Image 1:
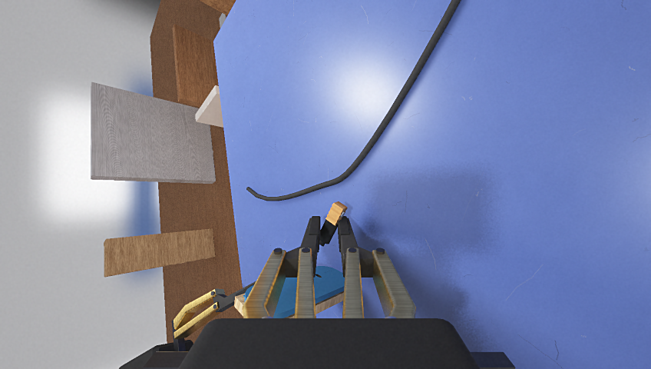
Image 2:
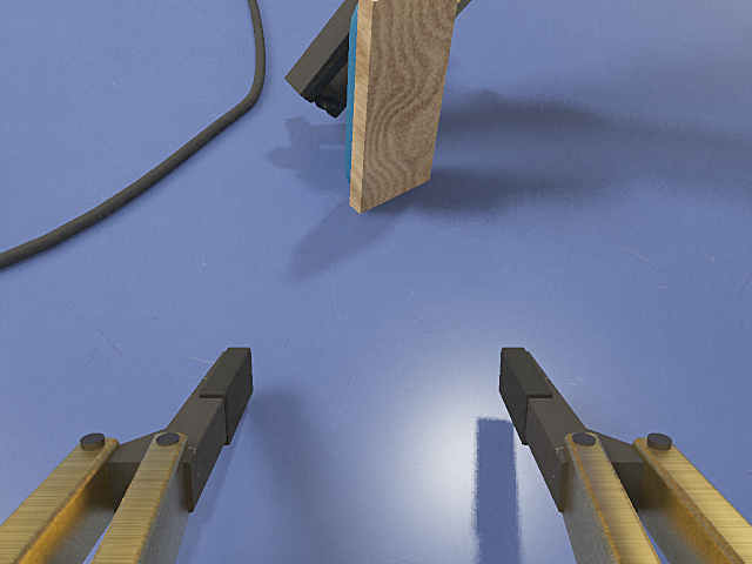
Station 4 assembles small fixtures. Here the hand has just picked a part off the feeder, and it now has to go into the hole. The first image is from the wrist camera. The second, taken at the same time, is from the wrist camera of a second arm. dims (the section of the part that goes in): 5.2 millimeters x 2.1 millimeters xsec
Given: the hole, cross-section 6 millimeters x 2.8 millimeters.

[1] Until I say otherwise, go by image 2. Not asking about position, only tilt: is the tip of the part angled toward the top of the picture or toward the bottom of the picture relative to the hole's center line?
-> down
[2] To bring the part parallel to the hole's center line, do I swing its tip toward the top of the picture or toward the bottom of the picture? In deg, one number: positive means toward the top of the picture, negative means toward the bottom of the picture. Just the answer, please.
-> 15
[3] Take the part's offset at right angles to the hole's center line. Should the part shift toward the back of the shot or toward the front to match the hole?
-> Toward the back
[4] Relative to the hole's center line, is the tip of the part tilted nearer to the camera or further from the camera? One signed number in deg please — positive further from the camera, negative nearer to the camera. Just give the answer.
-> -15
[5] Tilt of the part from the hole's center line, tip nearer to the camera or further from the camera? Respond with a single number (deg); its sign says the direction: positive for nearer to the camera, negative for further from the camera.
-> 15
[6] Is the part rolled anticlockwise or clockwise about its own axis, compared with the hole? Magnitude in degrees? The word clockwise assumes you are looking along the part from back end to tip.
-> Hard to tell from this view: probably between 3 degrees anticlockwise and 35 degrees anticlockwise. A closer look or another angle would help.
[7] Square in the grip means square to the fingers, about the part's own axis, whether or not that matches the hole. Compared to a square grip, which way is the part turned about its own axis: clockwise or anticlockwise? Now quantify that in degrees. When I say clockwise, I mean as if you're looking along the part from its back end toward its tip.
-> Hard to tell from this view: somewhere between 45 degrees clockwise and 13 degrees clockwise. I'd look again from closer, or from another side.
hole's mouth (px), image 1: [318, 275]
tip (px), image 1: [321, 244]
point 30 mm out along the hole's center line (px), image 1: [323, 239]
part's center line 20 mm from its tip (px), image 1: [331, 223]
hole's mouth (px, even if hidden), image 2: [373, 139]
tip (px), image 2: [330, 109]
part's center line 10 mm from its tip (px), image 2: [324, 96]
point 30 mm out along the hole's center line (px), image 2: [326, 103]
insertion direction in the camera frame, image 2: [0.63, 0.60, -0.50]
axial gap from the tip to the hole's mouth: 25.1 mm
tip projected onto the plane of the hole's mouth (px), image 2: [370, 139]
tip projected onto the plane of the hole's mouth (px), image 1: [316, 275]
